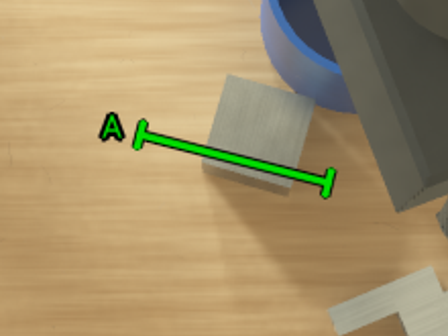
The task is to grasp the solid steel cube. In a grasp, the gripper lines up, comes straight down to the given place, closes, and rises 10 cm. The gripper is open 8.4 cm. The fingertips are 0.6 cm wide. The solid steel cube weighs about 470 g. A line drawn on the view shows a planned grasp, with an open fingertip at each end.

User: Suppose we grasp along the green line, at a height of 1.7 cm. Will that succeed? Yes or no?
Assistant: Yes
